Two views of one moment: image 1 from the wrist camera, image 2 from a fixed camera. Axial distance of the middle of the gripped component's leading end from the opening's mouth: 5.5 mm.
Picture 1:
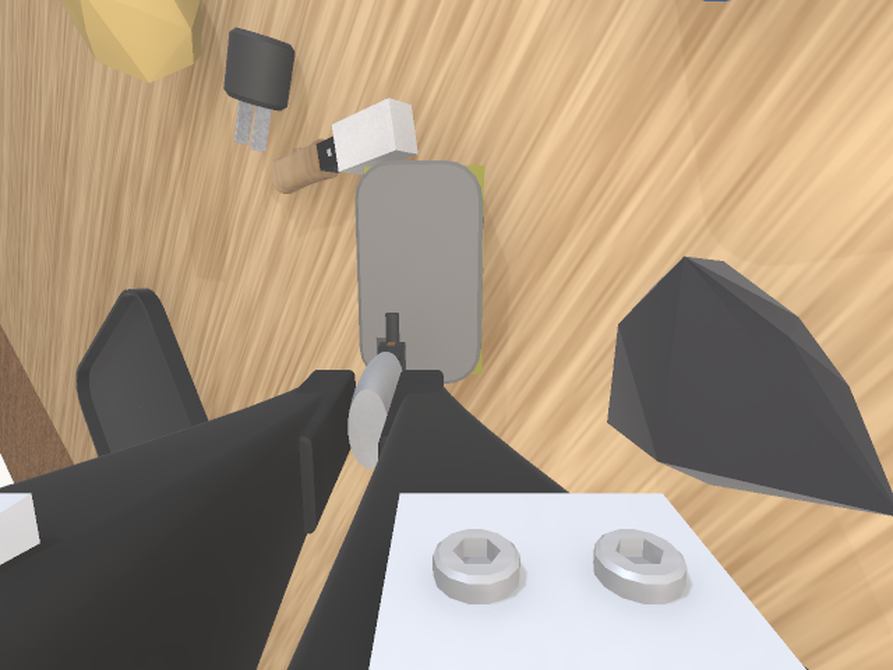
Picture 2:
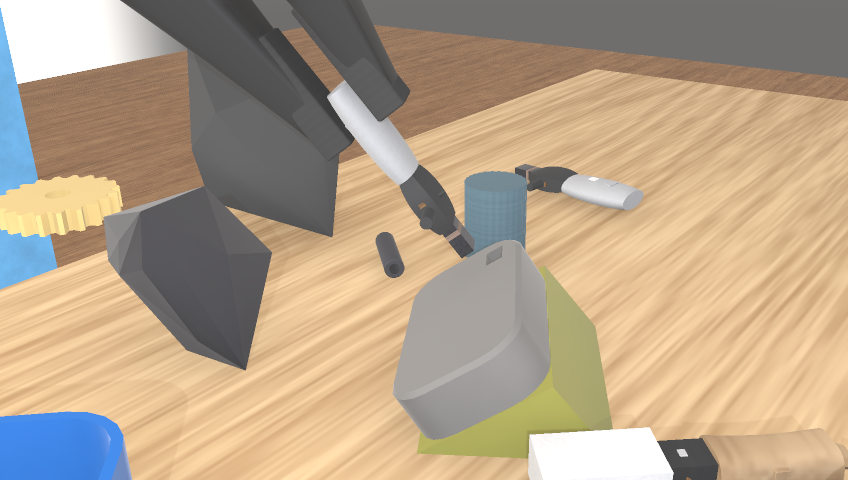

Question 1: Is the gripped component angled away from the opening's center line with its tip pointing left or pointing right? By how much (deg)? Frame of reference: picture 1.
left, 4 degrees
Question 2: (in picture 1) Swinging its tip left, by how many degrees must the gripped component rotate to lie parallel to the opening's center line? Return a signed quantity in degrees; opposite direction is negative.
-4
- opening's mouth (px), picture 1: (385, 350)
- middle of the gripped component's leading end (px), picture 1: (400, 356)
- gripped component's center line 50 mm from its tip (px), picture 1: (377, 409)
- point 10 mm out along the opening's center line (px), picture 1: (378, 357)
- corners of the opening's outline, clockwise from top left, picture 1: (376, 337), (393, 337), (394, 363), (377, 363)
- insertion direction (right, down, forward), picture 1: [0.08, -0.19, 0.98]
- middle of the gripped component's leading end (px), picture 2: (468, 249)
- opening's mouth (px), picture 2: (494, 255)
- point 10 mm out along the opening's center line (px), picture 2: (476, 229)
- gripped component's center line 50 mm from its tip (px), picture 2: (364, 119)
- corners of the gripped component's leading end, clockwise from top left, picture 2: (463, 248), (475, 240), (474, 250), (461, 258)
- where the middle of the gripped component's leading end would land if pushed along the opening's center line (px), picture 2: (478, 263)
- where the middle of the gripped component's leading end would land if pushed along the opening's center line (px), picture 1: (402, 352)
